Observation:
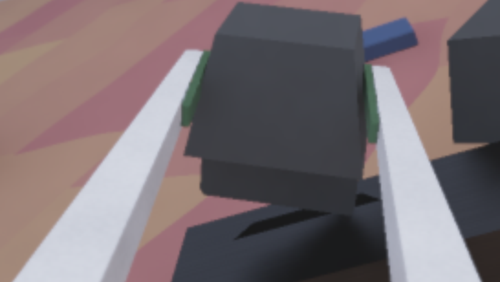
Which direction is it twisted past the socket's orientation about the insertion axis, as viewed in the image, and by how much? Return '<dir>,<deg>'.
clockwise,5
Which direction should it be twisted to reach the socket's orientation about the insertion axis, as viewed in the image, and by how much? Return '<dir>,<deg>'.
counterclockwise,5
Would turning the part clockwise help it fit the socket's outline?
No.
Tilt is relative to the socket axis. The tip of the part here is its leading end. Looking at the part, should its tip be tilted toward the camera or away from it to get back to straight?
toward
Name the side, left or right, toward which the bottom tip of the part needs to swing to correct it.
right
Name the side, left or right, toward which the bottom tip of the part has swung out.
left
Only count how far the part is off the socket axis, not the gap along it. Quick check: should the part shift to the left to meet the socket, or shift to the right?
It should shift to the right.
